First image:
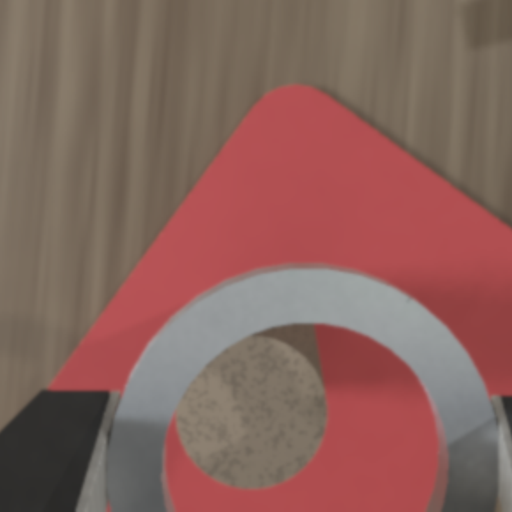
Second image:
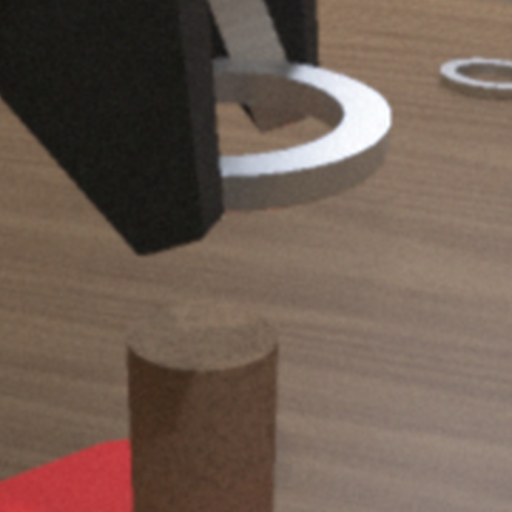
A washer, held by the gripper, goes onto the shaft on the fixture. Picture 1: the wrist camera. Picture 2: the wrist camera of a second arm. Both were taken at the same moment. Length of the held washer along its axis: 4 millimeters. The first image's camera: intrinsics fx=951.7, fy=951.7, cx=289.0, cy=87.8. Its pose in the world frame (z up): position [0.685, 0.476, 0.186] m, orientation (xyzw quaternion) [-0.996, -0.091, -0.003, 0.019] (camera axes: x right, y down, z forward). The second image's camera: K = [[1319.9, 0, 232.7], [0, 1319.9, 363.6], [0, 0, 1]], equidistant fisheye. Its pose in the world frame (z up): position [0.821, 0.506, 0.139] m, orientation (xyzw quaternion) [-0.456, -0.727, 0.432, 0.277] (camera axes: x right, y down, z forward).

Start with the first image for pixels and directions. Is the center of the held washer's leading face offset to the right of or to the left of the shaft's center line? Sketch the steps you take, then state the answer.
Leading end at [302, 452], shaft at [251, 412]
Gap along the axis ≈ 27.6 mm
Pushed straight on, it lands at [298, 377]
Its miss has a component of 45.6 px to the right
Scale that way ≈ 7.85 px/mm
Offset = 45.6 / 7.85 = 5.8 mm
So: Right
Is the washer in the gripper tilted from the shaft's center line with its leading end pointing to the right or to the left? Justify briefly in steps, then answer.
Leading end at [302, 452]
10 mm back along its center line: [312, 491]
If it were straight, that would be at [305, 491]
The difference has a component of 6.7 px to the right
At about 11.36 px/mm, that's 6.7 / 11.36 = 0.6 mm
Its back end leans asin(0.6 / 10) = 3° that way, so its leading end points to the left
So: Left
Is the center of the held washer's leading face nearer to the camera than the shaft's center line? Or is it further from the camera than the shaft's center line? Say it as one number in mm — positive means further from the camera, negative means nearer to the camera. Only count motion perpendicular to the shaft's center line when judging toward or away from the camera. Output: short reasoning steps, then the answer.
The first image: leading end at [302, 452], shaft at [251, 412]
The second image: leading end at [224, 144], shaft at [202, 334]
Let g be the gap along the axis, d the offset away from the first image's camera, and s the offset to the right in the first image
s ≈ 5.8 mm
In the first image it looks 3.2 mm out along the axis: 0.29 g + 0.95 d - 0.08 s = 3.2
In the second image it looks 21.5 mm out along the axis: 0.89 g + 0.14 d - 0.43 s = 21.5
Solving: g = 27.7 mm, d = -4.6 mm
So: -4.6
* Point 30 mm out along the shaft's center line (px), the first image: [241, 507]
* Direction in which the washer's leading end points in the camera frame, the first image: [-0.07, 0.04, 1.00]
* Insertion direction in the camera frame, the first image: [-0.01, 0.04, 1.00]
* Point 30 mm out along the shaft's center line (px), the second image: [202, 106]
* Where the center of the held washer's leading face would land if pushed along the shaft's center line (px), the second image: [223, 359]
